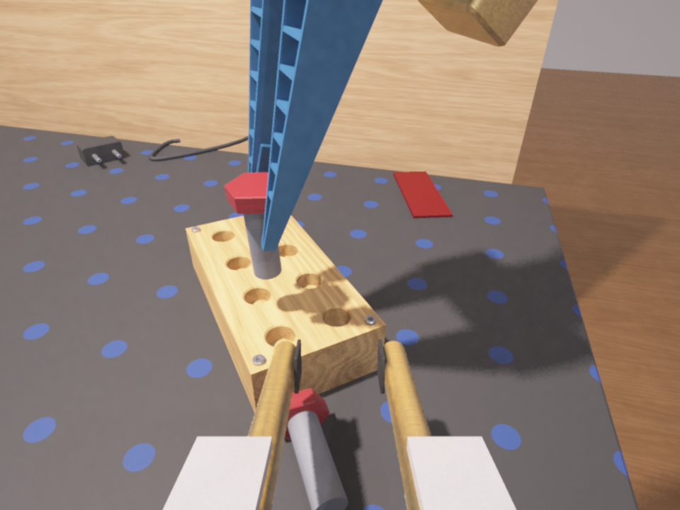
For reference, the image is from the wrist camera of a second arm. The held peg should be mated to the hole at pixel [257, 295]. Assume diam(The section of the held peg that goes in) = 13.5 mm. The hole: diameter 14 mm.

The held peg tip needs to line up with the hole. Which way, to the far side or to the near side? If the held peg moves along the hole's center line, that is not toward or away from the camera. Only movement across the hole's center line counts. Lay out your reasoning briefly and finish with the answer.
Bottom at (267, 270), hole at (257, 295)
Gap along the axis ≈ 22.8 mm
Pushed straight in, it lands at (271, 306)
Its miss has a component of 13.4 px to the near side
Scale that way ≈ 1.24 px/mm
Offset = 13.4 / 1.24 = 10.8 mm
=> Far side
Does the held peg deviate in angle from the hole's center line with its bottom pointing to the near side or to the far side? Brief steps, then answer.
If it were straight, the held peg would be seen about 54° from end-on
It's seen about 51° from end-on
Its rear end leans 54 - 51 = 3° to the near side, so its bottom points to the far side
=> Far side
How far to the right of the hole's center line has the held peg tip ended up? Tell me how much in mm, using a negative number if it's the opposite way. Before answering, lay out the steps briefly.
Bottom at (267, 270), hole at (257, 295)
Gap along the axis ≈ 22.8 mm
Pushed straight in, it lands at (271, 306)
Its miss has a component of 12.4 px right
Scale that way ≈ 1.97 px/mm
Offset = 12.4 / 1.97 = 6.3 mm
=> 6.3
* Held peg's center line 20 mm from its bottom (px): (262, 236)
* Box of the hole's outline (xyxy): [243, 286, 270, 303]
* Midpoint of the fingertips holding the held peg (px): (260, 231)
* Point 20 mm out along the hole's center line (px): (253, 263)
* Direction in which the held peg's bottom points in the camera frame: [0.02, 0.80, 0.60]
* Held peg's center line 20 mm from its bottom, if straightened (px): (264, 235)
